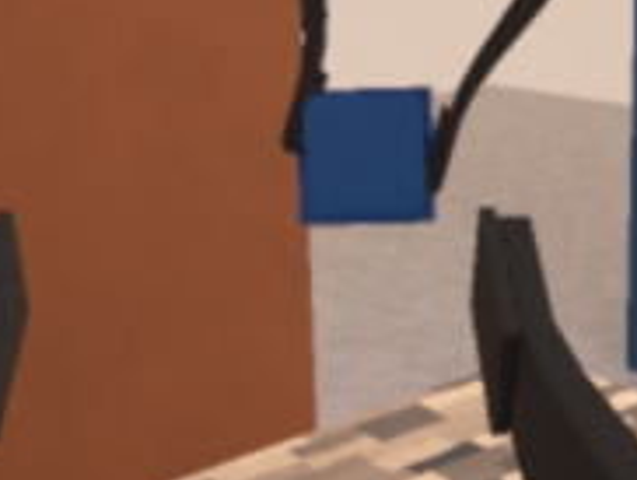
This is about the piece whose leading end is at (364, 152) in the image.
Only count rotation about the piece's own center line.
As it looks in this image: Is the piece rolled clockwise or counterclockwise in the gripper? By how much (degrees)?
counterclockwise, 18°
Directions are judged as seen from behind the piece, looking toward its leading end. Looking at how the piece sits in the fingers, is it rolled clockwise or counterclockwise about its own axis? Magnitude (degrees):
clockwise, 18°
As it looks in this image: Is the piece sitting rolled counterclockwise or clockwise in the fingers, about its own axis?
counterclockwise
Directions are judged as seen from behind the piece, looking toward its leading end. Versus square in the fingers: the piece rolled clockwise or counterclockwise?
clockwise
